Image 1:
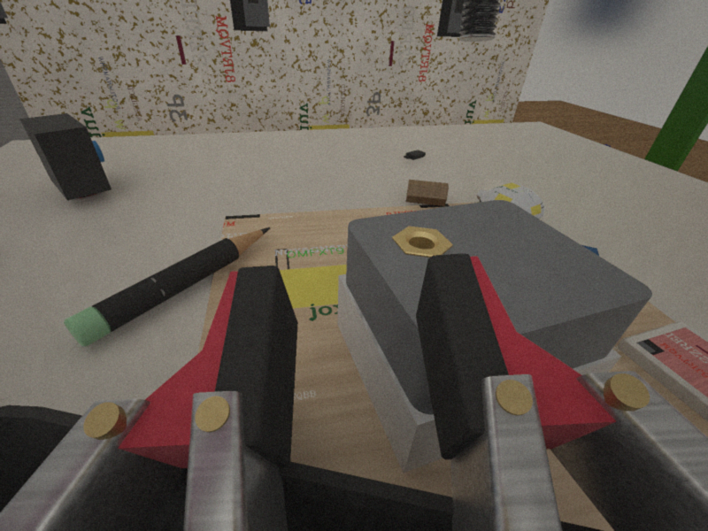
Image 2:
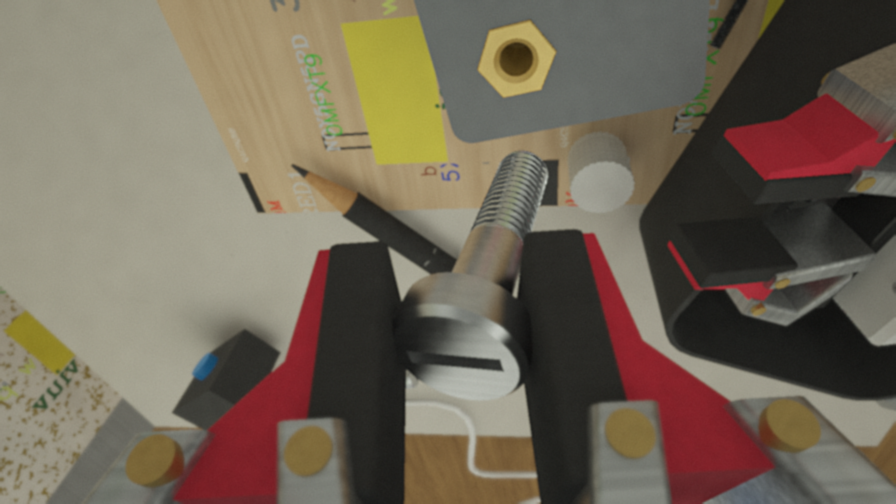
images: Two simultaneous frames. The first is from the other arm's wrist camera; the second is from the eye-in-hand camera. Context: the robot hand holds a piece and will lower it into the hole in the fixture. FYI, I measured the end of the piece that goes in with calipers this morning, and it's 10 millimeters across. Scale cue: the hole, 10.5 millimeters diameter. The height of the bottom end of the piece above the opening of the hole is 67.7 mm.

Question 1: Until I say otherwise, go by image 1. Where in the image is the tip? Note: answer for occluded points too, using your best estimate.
(476, 39)

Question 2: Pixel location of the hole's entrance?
(422, 239)

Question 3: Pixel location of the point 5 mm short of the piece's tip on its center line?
(479, 17)

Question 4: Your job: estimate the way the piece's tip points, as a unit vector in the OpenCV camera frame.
[0.00, 0.89, 0.46]

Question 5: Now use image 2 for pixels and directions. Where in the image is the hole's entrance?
(515, 61)

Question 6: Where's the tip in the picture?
(523, 171)

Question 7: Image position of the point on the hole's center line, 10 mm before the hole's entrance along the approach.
(514, 74)

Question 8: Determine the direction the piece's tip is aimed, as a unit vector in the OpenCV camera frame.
[0.30, -0.65, 0.70]

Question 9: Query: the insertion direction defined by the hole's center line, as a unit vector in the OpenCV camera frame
[0.14, -0.66, 0.74]

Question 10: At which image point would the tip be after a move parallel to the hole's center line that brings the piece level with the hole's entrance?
(528, 51)

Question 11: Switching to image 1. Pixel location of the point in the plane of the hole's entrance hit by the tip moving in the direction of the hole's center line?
(432, 244)

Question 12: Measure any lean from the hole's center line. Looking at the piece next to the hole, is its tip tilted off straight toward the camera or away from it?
Its tip is tilted off toward the camera.

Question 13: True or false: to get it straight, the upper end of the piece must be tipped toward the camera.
True

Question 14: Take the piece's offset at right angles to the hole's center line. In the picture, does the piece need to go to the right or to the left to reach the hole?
It needs to go to the left.

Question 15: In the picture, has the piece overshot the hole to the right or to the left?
It has overshot to the right.

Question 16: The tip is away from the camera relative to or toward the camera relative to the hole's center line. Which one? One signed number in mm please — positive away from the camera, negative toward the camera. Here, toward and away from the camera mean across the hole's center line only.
-2.0

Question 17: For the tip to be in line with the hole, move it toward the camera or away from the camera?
away
